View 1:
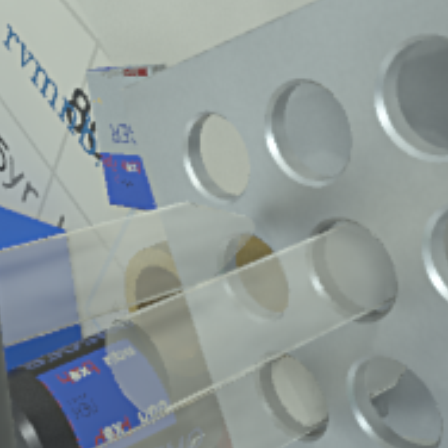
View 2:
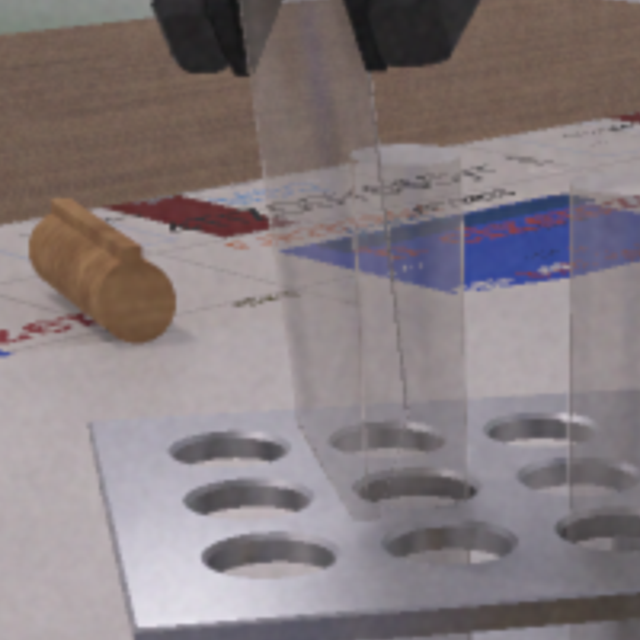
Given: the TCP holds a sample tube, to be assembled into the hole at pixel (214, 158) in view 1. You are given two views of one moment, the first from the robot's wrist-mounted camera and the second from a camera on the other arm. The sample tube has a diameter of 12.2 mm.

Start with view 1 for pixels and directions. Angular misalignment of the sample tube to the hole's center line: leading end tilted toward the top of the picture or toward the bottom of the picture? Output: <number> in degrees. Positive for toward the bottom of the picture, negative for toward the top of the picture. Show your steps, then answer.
Leading end at [247, 226]
30 mm back along its center line: [85, 273]
If it were straight, that would be at [87, 289]
The difference has a component of 15.6 px toward the top of the picture
At about 7.34 px/mm, that's 15.6 / 7.34 = 2.1 mm
Its back end leans asin(2.1 / 30) = 4° that way, so its leading end points toward the bottom of the picture
Answer: 4
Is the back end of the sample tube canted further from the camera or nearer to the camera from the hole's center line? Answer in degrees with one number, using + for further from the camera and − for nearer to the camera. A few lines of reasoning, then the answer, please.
Leading end at [247, 226]
30 mm back along its center line: [85, 273]
If it were straight, that would be at [87, 289]
The difference has a component of 3.1 px nearer to the camera
At about 3.59 px/mm, that's 3.1 / 3.59 = 0.9 mm
Its back end leans asin(0.9 / 30) = 2° that way, so its leading end points further from the camera
Answer: -2
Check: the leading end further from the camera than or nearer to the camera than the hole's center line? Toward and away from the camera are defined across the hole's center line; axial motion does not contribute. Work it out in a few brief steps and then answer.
View 1: leading end at [247, 226], hole at [214, 158]
View 2: leading end at [365, 517], hole at [271, 554]
Let g be the gap along the axis, d the offset away from view 1's camera, and s the offset downward in view 1
s ≈ 11.6 mm
In view 1 it looks -1.4 mm out along the axis: 0.77 g + 0.64 d - 0.03 s = -1.4
In view 2 it looks 3.6 mm out along the axis: 0.94 g - 0.32 d + 0.06 s = 3.6
Solving: g = 1.8 mm, d = -3.8 mm
Answer: nearer
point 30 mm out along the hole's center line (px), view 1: [56, 212]
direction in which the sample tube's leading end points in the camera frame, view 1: [0.87, -0.21, 0.45]
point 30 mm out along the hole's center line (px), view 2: [251, 270]
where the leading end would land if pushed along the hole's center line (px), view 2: [366, 533]
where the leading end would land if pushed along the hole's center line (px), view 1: [256, 222]
